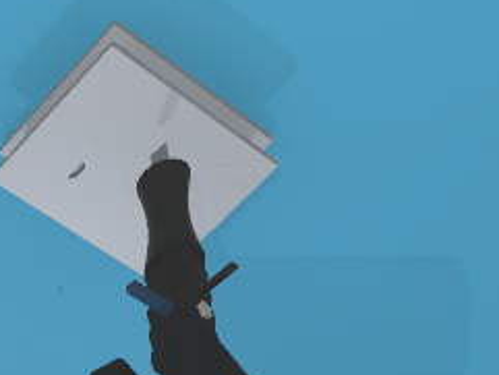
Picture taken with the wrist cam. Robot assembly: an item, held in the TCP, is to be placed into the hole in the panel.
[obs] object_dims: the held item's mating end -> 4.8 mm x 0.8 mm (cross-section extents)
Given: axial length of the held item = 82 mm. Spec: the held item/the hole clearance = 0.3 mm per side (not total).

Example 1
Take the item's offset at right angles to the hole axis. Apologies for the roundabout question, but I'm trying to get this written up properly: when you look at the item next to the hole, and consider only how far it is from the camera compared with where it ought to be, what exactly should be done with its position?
Move it farther from the camera

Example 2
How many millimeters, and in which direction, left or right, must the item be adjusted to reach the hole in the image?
16.9 mm, left

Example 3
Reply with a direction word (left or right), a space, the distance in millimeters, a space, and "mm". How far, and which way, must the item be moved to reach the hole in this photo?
left 16.9 mm

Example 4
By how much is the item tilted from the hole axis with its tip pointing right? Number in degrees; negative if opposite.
-6

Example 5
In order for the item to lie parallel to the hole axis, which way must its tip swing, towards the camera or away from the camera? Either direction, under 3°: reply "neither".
Away

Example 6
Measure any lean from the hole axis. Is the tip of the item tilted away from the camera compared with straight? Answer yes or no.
no
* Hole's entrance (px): (77, 171)
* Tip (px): (159, 149)
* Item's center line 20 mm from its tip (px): (167, 213)
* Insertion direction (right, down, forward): [-0.07, -0.40, 0.91]
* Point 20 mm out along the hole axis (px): (67, 229)
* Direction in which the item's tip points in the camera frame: [-0.15, -0.47, 0.87]
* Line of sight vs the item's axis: 38°
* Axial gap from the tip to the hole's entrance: 0.0033 m
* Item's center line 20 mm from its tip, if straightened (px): (158, 207)
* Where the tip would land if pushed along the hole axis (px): (159, 141)
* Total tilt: 7°
